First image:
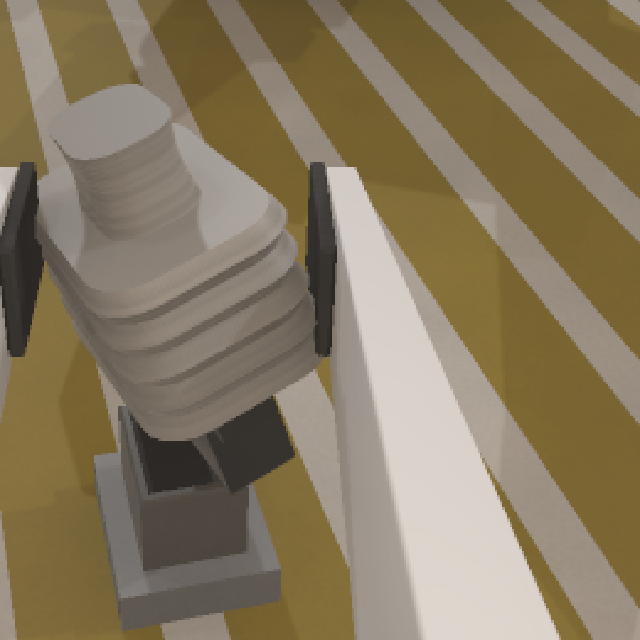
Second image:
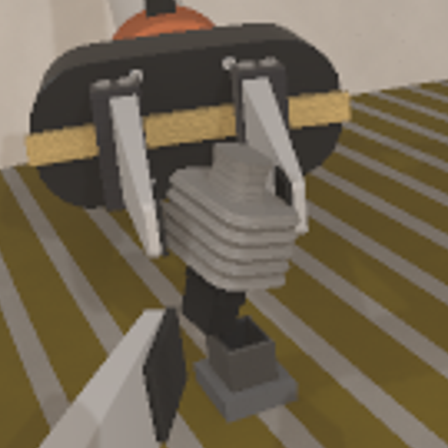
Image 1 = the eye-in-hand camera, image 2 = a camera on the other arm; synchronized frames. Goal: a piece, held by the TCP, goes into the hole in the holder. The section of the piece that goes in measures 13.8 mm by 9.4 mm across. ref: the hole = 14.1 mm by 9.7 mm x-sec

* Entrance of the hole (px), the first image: (180, 443)
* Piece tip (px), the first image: (241, 448)
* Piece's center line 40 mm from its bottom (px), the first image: (136, 190)
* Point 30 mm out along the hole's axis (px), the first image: (176, 257)
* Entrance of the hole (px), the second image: (238, 333)
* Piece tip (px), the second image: (206, 322)
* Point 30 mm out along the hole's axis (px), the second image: (225, 232)
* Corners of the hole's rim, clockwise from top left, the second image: (213, 327), (244, 318), (264, 339), (231, 348)
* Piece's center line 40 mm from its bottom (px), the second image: (236, 187)
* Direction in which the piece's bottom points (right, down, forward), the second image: [-0.27, 0.89, 0.38]
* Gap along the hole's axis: 2.9 mm
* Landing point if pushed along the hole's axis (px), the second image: (208, 331)
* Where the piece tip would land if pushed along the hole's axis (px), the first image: (241, 464)
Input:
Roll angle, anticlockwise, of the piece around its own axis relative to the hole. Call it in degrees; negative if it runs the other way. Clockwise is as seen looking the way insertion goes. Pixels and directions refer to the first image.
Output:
13
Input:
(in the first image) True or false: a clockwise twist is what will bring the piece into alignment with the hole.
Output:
True
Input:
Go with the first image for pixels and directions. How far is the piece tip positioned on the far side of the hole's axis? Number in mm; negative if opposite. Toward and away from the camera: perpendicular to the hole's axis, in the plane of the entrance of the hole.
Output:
-3.9
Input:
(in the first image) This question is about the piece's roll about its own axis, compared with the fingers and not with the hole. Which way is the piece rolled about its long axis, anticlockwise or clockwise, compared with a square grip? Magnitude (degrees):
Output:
Anticlockwise, 25 deg
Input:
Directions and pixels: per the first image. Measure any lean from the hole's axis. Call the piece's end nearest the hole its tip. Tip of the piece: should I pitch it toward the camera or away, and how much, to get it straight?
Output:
Away, 2°
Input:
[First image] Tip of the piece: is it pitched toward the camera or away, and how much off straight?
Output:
Toward, 2°
